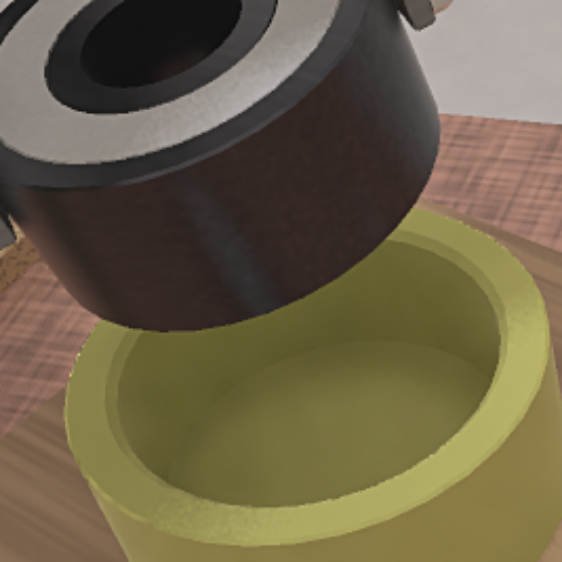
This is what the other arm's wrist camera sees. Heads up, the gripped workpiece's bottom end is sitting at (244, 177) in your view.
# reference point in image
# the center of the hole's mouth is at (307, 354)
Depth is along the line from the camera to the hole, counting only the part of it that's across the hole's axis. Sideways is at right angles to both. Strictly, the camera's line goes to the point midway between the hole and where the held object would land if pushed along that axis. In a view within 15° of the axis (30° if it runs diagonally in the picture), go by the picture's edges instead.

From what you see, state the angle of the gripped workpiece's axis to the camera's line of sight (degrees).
55.3
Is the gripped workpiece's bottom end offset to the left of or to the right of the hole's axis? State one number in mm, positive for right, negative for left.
0
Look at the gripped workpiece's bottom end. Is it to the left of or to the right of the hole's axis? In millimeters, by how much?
0 mm
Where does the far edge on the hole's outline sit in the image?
(269, 241)
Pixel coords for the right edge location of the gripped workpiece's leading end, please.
(432, 95)
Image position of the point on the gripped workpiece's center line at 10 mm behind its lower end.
(201, 101)
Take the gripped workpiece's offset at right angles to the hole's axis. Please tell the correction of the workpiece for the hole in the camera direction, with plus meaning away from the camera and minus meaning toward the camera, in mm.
-5 mm
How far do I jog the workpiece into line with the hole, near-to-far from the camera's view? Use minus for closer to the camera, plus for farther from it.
-5 mm
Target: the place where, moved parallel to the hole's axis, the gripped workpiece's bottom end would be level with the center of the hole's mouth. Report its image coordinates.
(295, 329)
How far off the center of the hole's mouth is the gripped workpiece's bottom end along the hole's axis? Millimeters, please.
21 mm
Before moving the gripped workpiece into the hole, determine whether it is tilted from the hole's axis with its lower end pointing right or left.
right
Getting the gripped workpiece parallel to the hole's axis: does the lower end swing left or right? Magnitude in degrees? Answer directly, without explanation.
9.3 degrees left
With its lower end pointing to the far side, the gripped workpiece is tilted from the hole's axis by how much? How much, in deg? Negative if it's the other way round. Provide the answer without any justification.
+1.0
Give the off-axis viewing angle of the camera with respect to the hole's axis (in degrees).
49.0
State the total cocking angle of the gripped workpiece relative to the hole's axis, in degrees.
9.4
